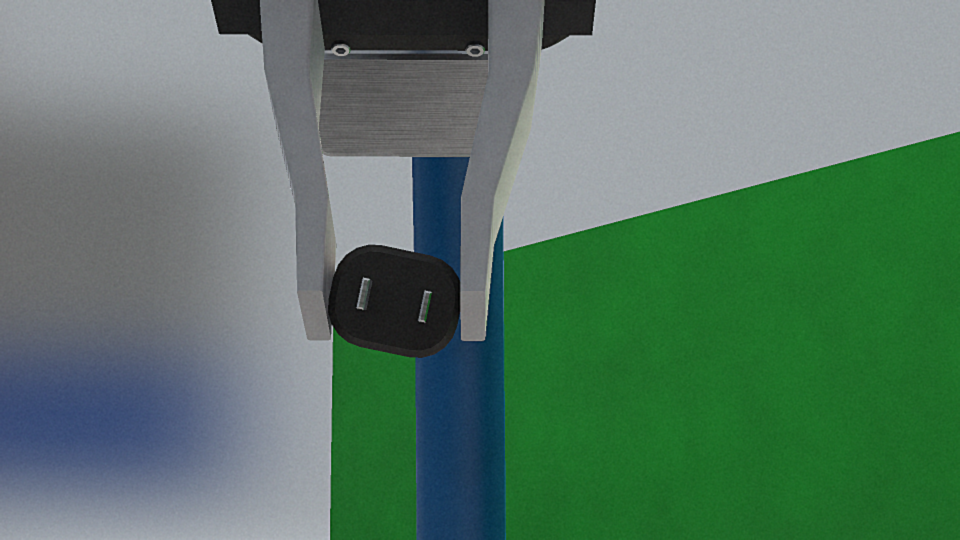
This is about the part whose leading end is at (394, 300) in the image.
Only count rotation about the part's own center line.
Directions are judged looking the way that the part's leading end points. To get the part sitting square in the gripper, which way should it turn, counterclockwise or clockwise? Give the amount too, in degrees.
clockwise, 12°
